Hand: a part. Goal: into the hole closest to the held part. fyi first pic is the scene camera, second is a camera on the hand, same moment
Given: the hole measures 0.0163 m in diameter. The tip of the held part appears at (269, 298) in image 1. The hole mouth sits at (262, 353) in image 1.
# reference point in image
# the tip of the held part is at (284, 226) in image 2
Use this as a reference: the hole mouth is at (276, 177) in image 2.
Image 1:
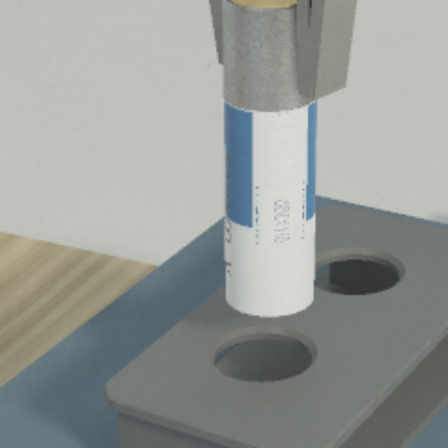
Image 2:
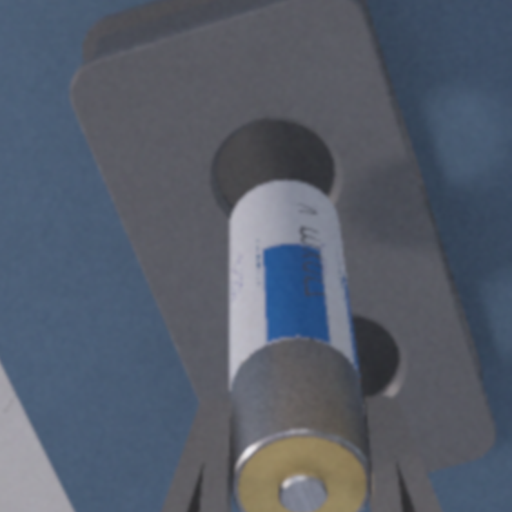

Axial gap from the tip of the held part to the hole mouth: 9 mm
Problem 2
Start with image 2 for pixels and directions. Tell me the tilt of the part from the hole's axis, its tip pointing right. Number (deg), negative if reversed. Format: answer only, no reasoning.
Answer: -1.1
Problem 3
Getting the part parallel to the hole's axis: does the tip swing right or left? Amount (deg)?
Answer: Right, 1.1°
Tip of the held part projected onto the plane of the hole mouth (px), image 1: (270, 345)
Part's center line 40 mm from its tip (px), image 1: (270, 59)
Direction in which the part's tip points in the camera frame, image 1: [0.04, 0.85, 0.52]
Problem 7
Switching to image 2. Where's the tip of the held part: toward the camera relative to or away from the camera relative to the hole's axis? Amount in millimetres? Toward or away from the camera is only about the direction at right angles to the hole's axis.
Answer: Away, 3 mm
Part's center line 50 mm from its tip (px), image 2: (302, 488)
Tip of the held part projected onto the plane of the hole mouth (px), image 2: (283, 194)
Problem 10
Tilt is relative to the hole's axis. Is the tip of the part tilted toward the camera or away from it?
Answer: toward
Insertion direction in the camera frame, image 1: [0.06, 0.83, 0.56]
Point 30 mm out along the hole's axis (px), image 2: (279, 295)
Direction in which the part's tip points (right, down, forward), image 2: [-0.02, -0.49, 0.87]
